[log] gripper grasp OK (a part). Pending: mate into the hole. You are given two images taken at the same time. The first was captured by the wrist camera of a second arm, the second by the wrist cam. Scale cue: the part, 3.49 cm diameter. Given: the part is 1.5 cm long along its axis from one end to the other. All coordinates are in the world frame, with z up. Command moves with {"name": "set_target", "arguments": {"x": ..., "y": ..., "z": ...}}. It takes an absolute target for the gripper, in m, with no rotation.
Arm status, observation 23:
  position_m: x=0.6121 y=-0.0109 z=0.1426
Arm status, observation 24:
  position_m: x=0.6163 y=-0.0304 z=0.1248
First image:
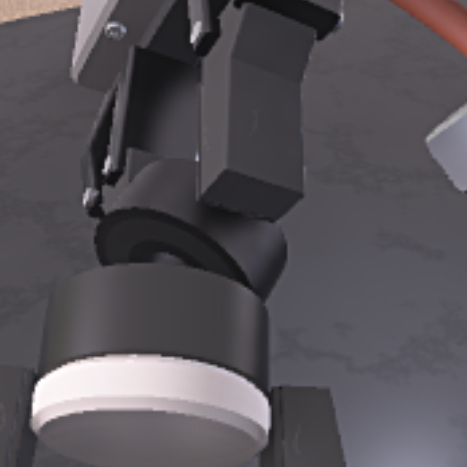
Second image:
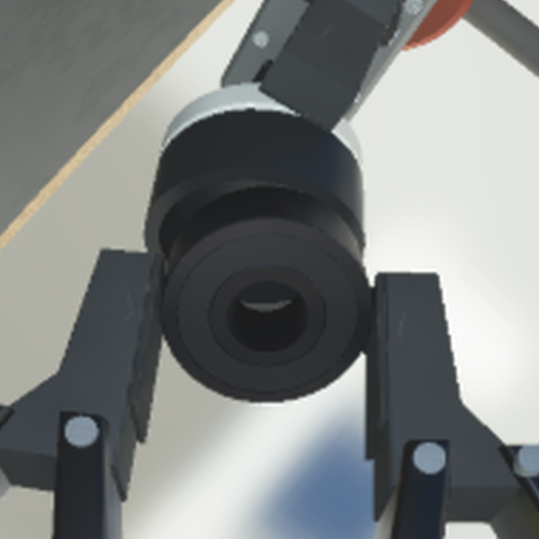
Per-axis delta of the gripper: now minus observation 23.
x=0.0042 y=-0.0195 z=-0.0178
